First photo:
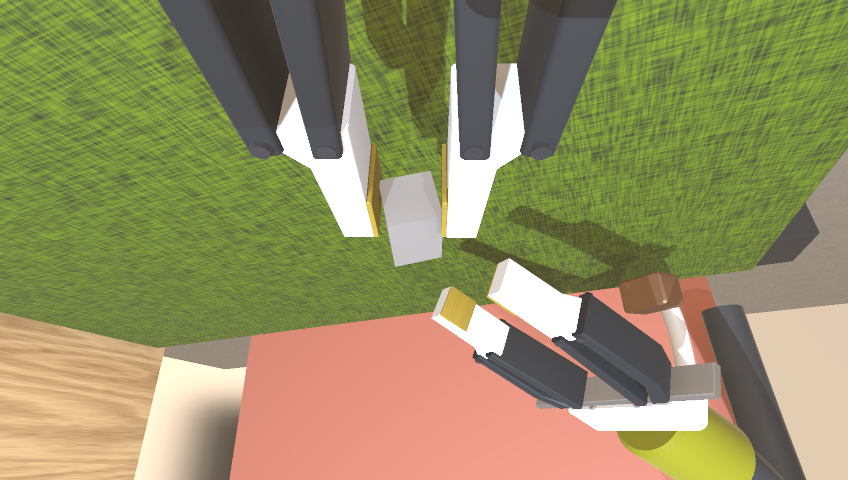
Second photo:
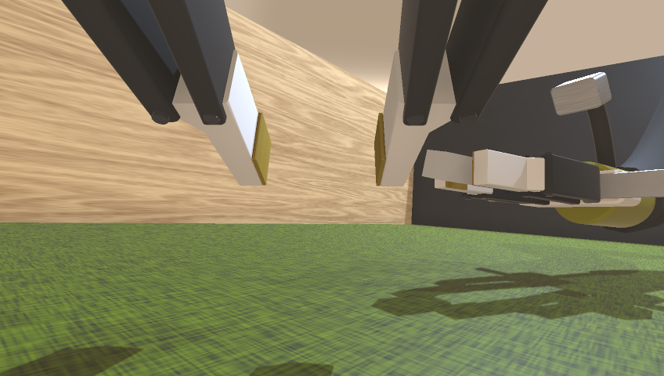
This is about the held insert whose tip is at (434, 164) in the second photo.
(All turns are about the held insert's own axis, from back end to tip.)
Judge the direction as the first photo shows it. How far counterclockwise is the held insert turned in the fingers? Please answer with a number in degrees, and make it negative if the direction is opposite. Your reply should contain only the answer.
14

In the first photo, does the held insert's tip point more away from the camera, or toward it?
away

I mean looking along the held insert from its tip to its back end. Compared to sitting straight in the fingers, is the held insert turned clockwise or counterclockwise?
clockwise
